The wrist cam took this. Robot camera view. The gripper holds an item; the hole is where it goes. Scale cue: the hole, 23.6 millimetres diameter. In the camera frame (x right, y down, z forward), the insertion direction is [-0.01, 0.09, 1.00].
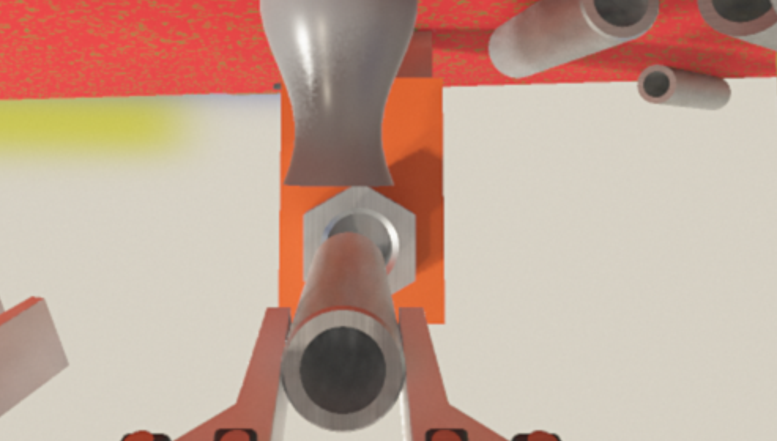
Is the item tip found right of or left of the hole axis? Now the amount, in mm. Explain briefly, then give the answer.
Leading end at [348, 269], hole at [359, 247]
Gap along the axis ≈ 24.5 mm
Pushed straight in, it lands at [348, 256]
Its miss has a component of 10.8 px left
Scale that way ≈ 2.85 px/mm
Offset = 10.8 / 2.85 = 3.8 mm
Answer: 3.8 mm left
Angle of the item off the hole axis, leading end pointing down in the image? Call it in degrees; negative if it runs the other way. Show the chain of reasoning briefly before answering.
Leading end at [348, 269]
50 mm back along its center line: [345, 318]
If it were straight, that would be at [347, 308]
The difference has a component of 10.4 px down in the image
At about 4.43 px/mm, that's 10.4 / 4.43 = 2.3 mm
Its back end leans asin(2.3 / 50) = 3° that way, so its leading end points up in the image
Answer: -3
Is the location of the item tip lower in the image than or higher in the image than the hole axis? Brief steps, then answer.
Leading end at [348, 269], hole at [359, 247]
Gap along the axis ≈ 24.5 mm
Pushed straight in, it lands at [348, 256]
Its miss has a component of 9.3 px down in the image
Scale that way ≈ 2.89 px/mm
Offset = 9.3 / 2.89 = 3.2 mm
Answer: Lower
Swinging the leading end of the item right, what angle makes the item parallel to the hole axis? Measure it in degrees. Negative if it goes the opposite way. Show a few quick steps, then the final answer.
Leading end at [348, 269]
50 mm back along its center line: [345, 318]
If it were straight, that would be at [347, 308]
The difference has a component of 2.2 px left
At about 4.32 px/mm, that's 2.2 / 4.32 = 0.5 mm
Its back end leans asin(0.5 / 50) = 1° that way, so its leading end points right
Answer: -1
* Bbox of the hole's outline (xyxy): [326, 213, 392, 281]
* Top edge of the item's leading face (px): [348, 232]
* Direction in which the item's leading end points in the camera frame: [0.00, 0.04, 1.00]
